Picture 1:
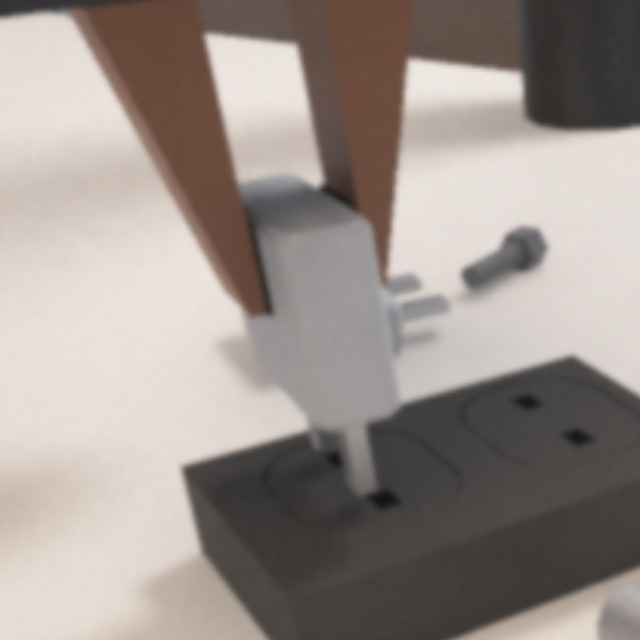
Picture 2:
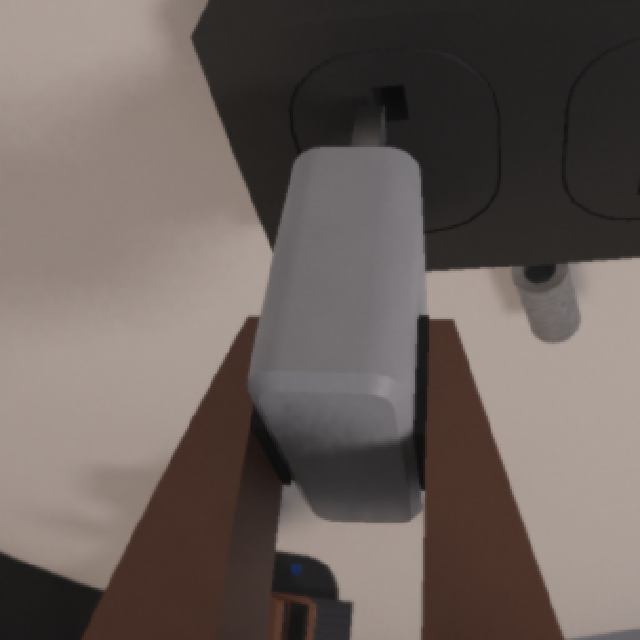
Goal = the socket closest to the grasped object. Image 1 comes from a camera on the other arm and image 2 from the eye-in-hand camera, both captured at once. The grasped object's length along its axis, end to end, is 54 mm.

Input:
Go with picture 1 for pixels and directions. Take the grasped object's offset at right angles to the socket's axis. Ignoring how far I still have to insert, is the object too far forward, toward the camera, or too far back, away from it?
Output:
It's too far forward.
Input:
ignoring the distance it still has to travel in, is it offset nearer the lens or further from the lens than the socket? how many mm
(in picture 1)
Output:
nearer the lens, 1.5 mm
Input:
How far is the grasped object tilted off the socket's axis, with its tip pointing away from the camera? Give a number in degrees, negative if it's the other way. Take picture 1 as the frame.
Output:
-1
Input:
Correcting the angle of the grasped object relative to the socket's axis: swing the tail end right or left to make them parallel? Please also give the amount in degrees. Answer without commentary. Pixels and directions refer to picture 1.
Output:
right, 2 deg
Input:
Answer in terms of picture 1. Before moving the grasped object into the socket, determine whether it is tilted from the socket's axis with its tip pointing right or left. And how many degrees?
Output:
right, 2 deg
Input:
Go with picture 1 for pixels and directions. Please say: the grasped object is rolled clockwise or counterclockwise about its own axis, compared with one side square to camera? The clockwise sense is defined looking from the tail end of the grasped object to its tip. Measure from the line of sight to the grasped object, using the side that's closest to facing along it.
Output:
counterclockwise
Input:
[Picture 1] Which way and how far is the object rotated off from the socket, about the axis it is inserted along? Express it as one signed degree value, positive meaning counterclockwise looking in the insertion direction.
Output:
-4°
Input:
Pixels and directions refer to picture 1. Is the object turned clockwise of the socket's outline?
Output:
Yes.
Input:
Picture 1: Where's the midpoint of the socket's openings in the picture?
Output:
(361, 478)
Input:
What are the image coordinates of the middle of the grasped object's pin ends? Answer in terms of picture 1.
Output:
(344, 468)
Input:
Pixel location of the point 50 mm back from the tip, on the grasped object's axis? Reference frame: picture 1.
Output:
(293, 225)
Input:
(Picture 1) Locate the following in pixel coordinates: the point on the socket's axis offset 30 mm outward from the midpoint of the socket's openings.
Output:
(340, 342)
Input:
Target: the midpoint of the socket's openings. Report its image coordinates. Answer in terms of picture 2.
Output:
(398, 152)
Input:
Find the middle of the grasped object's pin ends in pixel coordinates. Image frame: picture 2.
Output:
(377, 169)
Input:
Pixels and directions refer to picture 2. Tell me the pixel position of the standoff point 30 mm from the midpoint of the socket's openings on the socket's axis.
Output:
(393, 295)
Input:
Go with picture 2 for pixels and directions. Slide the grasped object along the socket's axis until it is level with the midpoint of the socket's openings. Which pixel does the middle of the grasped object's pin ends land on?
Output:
(378, 155)
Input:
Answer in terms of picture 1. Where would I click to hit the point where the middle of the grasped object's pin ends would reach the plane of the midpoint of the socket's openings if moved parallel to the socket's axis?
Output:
(346, 483)
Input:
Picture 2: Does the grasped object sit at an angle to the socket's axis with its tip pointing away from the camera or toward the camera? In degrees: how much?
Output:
away, 2 deg
